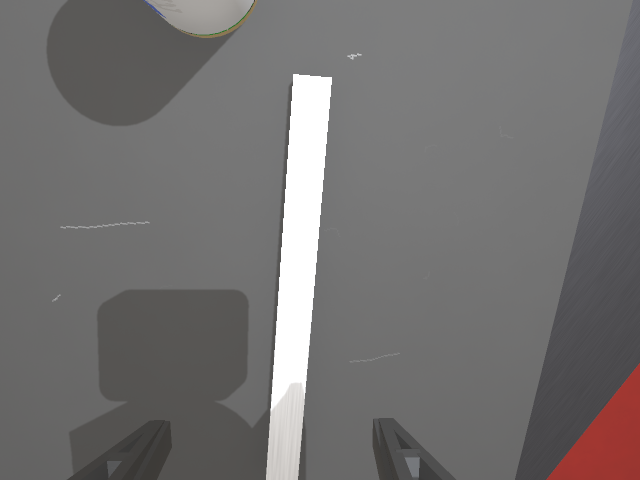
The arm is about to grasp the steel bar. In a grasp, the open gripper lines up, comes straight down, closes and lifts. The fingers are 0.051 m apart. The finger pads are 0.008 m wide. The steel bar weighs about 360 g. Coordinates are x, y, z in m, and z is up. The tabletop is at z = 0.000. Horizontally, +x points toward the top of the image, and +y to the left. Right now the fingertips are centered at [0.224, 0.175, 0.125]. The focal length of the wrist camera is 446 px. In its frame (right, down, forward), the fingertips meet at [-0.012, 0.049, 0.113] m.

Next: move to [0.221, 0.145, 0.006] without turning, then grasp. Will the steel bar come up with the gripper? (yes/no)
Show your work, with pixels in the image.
Open fingertips: [299, 293] and [397, 292]
Their height above the table: 0.006 m
Way in: a finger hits the steel bar at [296, 303].
Answer: no

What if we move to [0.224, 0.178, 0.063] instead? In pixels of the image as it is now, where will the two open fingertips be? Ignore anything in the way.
[212, 333] and [343, 333]

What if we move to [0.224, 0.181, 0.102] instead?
[173, 385] and [340, 384]
